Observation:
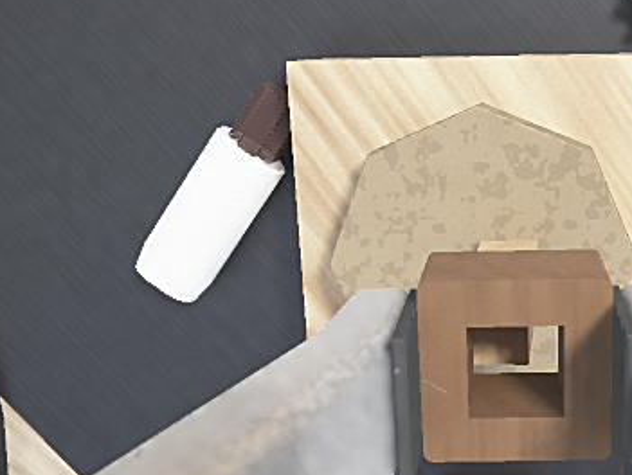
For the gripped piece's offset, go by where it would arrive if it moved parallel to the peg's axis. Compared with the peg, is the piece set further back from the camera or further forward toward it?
Further forward
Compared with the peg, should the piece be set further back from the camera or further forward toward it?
Further back
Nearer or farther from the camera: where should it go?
farther
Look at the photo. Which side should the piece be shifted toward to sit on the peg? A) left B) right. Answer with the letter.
A
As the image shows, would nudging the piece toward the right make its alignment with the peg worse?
Yes
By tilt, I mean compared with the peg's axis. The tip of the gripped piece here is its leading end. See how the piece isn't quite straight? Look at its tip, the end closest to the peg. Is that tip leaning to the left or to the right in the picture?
Left
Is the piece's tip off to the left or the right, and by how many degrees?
The left, 4°
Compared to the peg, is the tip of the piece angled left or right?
Left.
